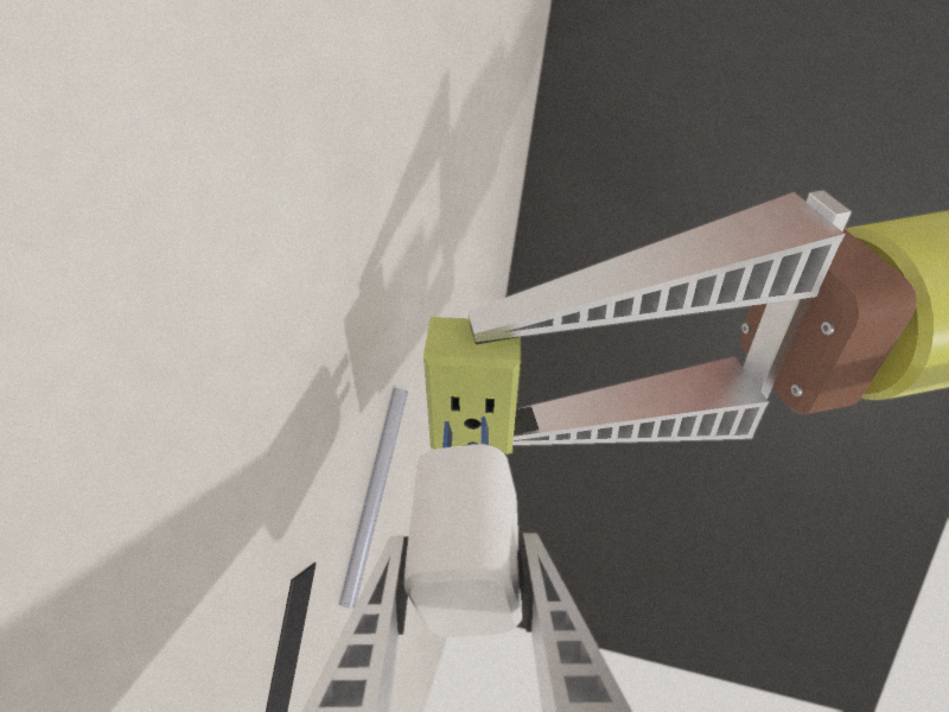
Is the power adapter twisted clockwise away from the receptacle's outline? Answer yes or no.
No

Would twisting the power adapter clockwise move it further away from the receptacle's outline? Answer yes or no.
No

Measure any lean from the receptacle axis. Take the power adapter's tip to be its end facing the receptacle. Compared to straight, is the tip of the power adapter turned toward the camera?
No

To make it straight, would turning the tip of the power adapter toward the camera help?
Yes

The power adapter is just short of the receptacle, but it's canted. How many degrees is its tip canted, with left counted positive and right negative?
+2°

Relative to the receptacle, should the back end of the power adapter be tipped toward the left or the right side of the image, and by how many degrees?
Toward the left side, 2 degrees

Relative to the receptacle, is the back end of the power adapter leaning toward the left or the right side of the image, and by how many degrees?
Toward the right side, 2 degrees

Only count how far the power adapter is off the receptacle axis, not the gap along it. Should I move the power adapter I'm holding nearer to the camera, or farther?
I should move it farther.

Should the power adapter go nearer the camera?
No

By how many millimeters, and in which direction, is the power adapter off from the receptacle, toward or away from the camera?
5.8 mm toward the camera
